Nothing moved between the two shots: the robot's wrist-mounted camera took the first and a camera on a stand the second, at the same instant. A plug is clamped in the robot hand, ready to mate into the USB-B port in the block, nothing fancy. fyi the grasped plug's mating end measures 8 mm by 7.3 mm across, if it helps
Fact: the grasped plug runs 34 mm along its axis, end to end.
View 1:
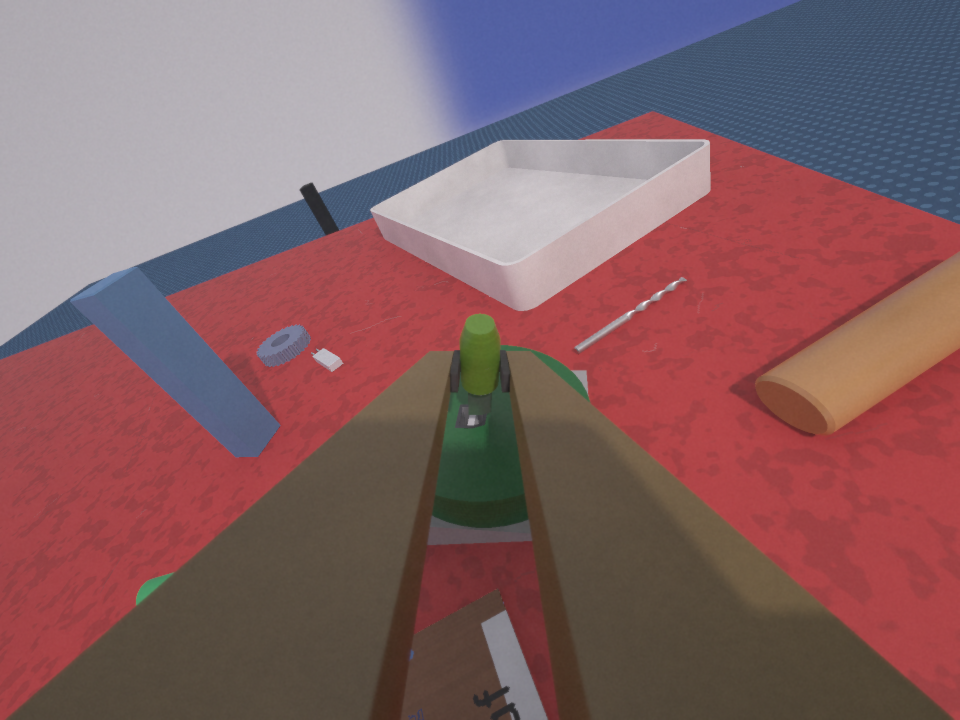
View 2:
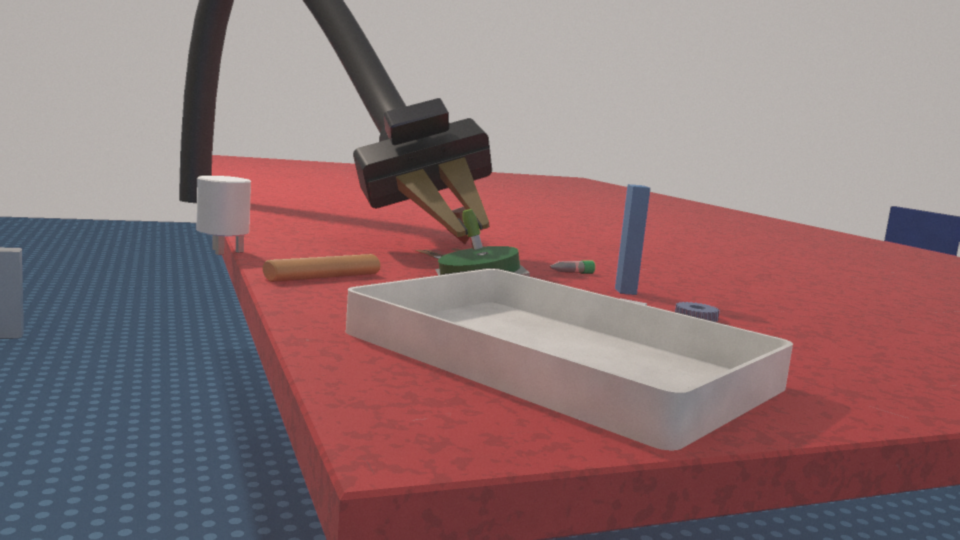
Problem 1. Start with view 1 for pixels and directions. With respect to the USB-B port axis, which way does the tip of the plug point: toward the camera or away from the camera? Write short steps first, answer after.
Tip at (479, 405)
30 mm back along its center line: (479, 336)
If it were straight, that would be at (467, 331)
The difference has a component of 5.6 px toward the camera
At about 2.11 px/mm, that's 5.6 / 2.11 = 2.7 mm
Its back end leans asin(2.7 / 30) = 5° that way, so its tip points away from the camera
Answer: Away
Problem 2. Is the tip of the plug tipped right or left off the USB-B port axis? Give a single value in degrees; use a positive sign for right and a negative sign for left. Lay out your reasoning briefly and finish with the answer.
Tip at (479, 405)
30 mm back along its center line: (479, 336)
If it were straight, that would be at (467, 331)
The difference has a component of 11.2 px right
At about 3.57 px/mm, that's 11.2 / 3.57 = 3.1 mm
Its back end leans asin(3.1 / 30) = 6° that way, so its tip points left
Answer: -6
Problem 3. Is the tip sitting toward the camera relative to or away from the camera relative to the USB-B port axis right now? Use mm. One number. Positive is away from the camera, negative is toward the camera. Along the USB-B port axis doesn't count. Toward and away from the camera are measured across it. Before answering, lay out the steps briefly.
View 1: tip at (479, 405), USB-B port at (471, 416)
View 2: tip at (477, 248), USB-B port at (482, 253)
Let g be the gap along the axis, d the offset away from view 1's camera, and s the offset to the right in view 1
s ≈ 3.2 mm
In view 1 it looks 2.8 mm out along the axis: 0.69 g + 0.73 d - 0.01 s = 2.8
In view 2 it looks 5.0 mm out along the axis: 0.98 g - 0.19 d - 0.08 s = 5.0
Solving: g = 5.2 mm, d = -1.0 mm
Answer: -1.0
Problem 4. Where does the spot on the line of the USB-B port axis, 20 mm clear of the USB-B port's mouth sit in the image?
(463, 371)
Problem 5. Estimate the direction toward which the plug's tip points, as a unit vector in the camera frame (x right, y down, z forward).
[0.00, 0.72, 0.70]
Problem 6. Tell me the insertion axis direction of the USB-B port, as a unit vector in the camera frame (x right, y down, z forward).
[0.12, 0.76, 0.64]
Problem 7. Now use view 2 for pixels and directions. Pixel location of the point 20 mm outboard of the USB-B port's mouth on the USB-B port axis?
(479, 231)
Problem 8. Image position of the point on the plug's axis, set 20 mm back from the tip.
(471, 226)
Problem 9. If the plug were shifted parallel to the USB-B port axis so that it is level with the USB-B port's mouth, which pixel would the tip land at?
(478, 254)
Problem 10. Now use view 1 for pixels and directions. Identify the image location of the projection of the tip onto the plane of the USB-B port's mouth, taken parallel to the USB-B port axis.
(481, 416)
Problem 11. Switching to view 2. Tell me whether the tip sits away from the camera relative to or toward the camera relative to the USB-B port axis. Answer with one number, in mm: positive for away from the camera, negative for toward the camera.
-0.4
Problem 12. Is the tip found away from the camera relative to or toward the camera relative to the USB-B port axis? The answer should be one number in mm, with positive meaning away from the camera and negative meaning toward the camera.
-0.4
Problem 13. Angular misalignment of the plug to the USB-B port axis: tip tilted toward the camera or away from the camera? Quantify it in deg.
2 deg toward
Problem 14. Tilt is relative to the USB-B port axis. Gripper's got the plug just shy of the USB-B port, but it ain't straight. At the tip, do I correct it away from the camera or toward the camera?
Away
